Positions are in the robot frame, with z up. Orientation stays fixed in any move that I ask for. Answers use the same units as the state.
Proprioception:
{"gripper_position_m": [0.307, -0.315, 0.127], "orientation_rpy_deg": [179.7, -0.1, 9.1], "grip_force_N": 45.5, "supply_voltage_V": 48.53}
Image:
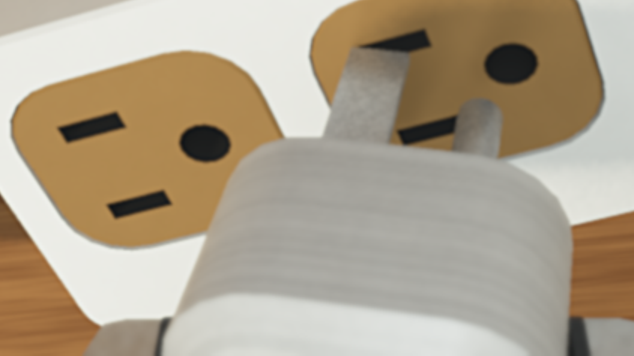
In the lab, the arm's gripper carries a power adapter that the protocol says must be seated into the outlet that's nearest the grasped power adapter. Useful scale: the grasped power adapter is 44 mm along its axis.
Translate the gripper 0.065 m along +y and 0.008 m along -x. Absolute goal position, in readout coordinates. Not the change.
[0.299, -0.250, 0.127]
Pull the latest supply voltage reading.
48.53 V
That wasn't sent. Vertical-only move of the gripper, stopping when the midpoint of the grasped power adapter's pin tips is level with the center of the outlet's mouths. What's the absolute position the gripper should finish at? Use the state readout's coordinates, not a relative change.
[0.307, -0.315, 0.125]
